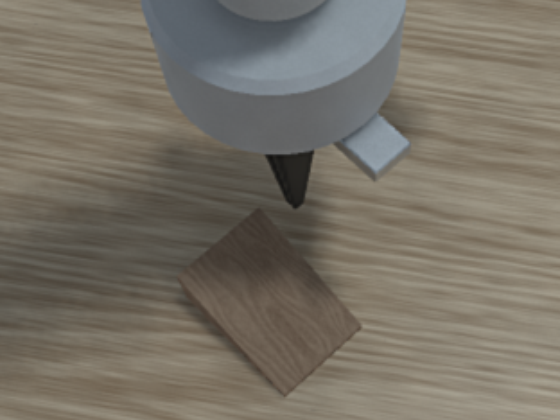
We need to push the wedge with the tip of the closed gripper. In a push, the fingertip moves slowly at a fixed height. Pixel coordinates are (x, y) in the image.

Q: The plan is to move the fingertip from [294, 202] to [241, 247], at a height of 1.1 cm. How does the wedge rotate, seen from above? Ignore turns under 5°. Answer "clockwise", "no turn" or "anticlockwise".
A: anticlockwise
